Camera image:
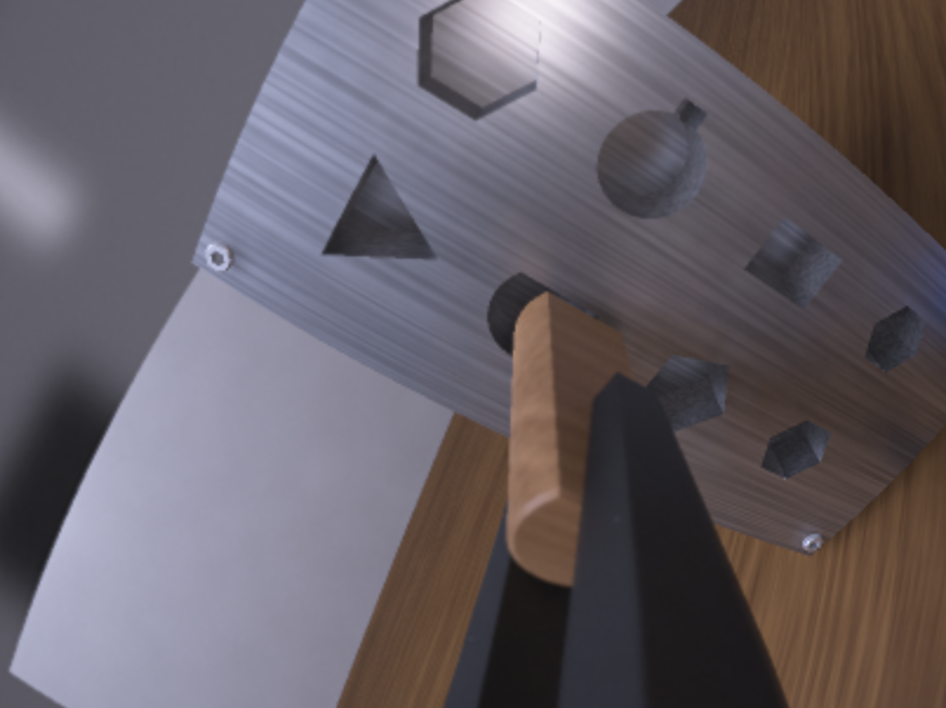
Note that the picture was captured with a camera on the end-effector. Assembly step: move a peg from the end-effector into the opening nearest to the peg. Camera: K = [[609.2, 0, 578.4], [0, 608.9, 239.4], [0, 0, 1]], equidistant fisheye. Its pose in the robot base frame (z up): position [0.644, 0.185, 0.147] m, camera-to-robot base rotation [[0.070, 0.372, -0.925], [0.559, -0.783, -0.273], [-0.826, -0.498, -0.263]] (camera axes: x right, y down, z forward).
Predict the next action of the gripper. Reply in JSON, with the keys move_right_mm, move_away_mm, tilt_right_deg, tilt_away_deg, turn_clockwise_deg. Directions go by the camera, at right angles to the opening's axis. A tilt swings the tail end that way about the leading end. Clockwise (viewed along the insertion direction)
{"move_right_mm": -4.6, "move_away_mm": -3.7, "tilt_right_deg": 0, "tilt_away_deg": 0, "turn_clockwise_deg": 0}
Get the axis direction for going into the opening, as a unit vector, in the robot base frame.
[-1.00, 0.00, 0.00]
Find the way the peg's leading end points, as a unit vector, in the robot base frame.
[-1.00, 0.00, 0.00]
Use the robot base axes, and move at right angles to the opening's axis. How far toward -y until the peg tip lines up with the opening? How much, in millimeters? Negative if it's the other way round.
-0.2
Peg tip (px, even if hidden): (568, 334)
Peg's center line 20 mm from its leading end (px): (575, 396)
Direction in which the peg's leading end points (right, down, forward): [-0.07, -0.37, 0.93]
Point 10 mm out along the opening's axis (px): (543, 346)
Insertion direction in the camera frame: [-0.07, -0.37, 0.93]
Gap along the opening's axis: 0.2 mm
